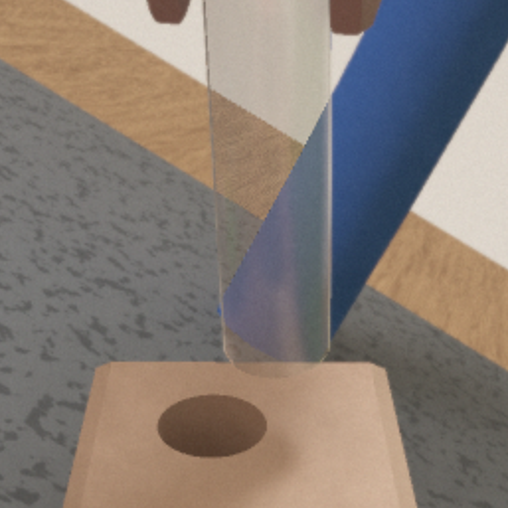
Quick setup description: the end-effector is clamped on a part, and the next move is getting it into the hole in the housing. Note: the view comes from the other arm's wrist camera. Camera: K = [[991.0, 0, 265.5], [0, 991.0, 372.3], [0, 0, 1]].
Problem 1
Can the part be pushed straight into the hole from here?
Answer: Not yet. Tilt the part's tail end 2.7° right, pivoting on its leading end. Shift the part 6.5 mm left and 1.5 mm away from the camera. Then push it straight in.

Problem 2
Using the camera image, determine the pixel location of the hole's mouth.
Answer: [212, 424]

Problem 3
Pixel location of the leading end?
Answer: [277, 353]

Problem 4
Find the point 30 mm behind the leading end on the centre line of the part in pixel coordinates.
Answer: [268, 39]

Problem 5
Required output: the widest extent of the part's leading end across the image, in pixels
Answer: 96 px

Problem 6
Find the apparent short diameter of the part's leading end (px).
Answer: 48 px

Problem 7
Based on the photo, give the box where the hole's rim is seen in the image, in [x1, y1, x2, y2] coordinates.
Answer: [157, 394, 266, 457]

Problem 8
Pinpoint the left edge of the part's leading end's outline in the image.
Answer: [229, 354]

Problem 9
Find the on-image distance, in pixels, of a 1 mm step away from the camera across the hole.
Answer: 5.5

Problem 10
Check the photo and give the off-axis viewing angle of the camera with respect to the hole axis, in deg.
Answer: 54.9°

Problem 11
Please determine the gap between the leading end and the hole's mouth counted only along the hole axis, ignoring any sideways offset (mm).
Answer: 9.7 mm

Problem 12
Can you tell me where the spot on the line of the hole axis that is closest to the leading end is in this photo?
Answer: [211, 345]

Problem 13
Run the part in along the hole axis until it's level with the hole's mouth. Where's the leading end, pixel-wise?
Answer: [274, 433]

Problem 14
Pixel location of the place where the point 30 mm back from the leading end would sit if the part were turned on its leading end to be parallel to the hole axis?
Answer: [285, 40]
